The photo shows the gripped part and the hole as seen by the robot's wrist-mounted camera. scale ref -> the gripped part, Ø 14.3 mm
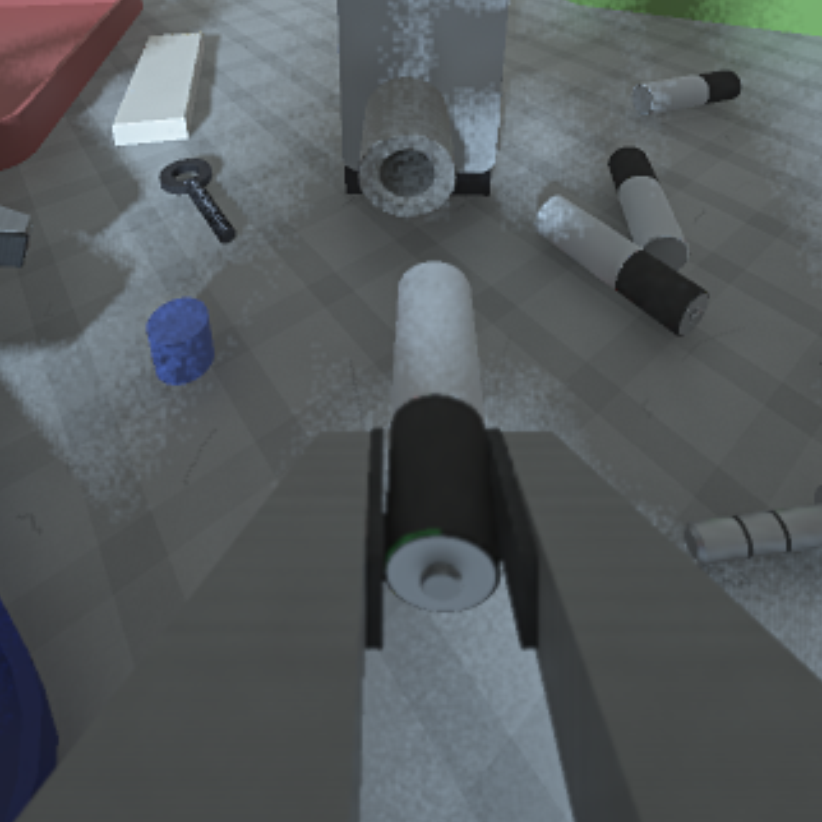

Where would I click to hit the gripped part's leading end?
[434, 290]

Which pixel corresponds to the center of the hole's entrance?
[406, 177]

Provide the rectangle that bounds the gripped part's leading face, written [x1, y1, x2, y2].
[398, 260, 470, 320]

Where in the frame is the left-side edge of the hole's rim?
[378, 177]

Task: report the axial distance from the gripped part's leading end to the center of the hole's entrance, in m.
0.0473 m

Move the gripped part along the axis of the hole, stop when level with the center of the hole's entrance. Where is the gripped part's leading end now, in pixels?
[426, 158]

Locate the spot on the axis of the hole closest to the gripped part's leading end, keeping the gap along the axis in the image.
[407, 313]

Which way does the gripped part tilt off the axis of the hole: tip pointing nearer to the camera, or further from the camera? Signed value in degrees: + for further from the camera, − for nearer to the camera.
5

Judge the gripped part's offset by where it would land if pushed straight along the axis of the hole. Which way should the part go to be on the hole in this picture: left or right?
left

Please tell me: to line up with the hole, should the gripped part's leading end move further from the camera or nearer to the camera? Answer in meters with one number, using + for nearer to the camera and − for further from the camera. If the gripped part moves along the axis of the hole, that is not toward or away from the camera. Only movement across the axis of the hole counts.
-0.0057

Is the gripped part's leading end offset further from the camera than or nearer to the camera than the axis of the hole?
nearer

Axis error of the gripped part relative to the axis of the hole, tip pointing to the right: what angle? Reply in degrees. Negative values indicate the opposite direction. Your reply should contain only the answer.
2

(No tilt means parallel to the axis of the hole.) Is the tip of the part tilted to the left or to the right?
The tip is tilted to the right.
